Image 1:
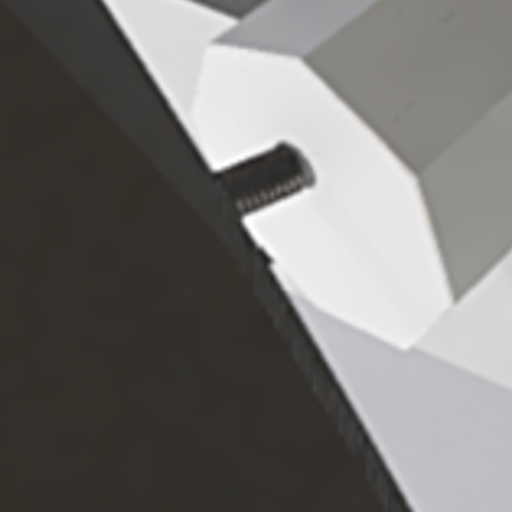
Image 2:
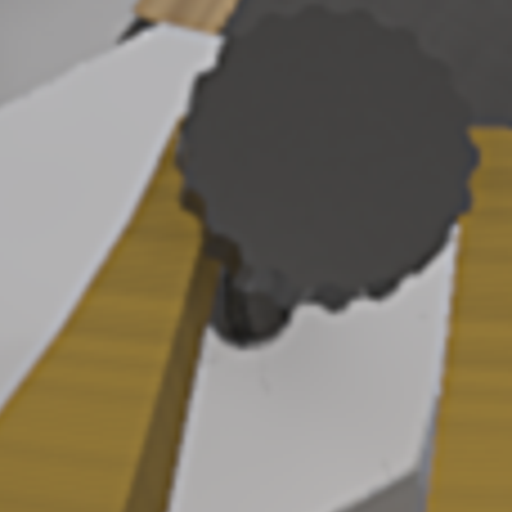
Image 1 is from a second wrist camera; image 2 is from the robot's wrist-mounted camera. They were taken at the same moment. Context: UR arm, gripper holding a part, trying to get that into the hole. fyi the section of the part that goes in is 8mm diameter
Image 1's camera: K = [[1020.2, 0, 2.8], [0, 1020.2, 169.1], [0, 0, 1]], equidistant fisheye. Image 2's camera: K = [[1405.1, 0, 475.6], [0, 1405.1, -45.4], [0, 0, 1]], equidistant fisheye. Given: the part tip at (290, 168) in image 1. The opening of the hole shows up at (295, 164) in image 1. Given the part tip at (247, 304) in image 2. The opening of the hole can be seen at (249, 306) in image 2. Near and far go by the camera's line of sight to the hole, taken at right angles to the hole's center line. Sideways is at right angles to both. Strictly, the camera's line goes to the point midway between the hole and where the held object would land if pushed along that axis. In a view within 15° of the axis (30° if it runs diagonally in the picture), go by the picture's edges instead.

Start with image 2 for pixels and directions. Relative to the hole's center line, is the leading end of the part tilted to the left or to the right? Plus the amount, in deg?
left, 12 deg
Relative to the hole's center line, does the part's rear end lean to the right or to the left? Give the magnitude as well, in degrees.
right, 12 deg
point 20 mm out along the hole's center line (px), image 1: (193, 244)
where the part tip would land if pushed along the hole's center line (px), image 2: (249, 306)
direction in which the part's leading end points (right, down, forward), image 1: [0.91, -0.34, 0.25]
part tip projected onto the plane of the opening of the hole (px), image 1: (295, 164)
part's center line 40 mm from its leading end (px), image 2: (316, 175)
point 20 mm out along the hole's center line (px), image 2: (217, 250)
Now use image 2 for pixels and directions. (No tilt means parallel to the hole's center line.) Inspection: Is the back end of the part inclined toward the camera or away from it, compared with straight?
The back end is inclined 7° toward the camera.
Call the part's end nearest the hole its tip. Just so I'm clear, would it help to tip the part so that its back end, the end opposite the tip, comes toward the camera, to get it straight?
No
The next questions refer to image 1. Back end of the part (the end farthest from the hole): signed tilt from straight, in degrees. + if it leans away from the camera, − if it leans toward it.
-5°
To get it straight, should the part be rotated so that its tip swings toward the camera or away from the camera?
Toward the camera
